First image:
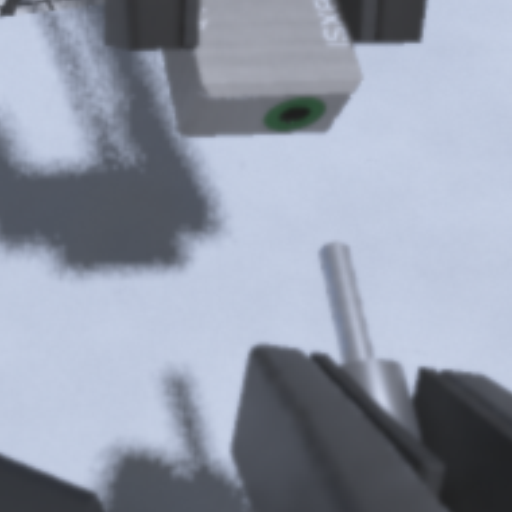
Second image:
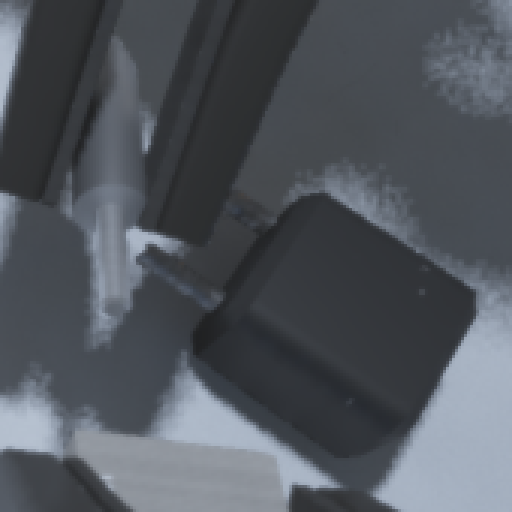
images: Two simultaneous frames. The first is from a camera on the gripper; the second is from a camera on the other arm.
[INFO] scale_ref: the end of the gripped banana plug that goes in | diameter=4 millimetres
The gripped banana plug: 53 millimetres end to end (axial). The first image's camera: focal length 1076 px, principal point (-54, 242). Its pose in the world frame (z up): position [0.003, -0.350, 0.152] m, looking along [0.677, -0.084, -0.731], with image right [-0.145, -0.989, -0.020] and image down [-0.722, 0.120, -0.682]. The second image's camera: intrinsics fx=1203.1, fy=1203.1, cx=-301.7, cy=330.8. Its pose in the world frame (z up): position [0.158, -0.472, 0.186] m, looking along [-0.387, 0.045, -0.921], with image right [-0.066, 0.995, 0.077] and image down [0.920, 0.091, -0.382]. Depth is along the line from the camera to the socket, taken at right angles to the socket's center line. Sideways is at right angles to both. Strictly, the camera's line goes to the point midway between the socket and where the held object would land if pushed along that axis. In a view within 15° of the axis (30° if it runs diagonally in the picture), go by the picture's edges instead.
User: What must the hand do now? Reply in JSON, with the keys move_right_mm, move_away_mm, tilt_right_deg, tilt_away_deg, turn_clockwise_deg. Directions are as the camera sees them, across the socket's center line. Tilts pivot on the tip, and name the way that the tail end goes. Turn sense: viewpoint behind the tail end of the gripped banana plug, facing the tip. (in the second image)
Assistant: {"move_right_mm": -1.2, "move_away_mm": 1.5, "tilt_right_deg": -4, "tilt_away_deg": 0, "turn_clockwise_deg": 0}
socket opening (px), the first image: (294, 114)
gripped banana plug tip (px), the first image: (332, 246)
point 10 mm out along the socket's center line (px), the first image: (310, 174)
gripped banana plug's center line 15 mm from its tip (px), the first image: (356, 351)
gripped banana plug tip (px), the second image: (115, 309)
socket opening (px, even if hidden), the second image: (125, 459)
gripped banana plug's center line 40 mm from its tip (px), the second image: (104, 104)
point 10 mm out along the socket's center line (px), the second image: (116, 392)
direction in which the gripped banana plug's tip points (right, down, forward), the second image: [-0.17, 0.78, -0.60]
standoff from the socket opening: 22 mm
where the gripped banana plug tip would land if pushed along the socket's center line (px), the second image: (135, 451)
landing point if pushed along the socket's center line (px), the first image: (295, 107)
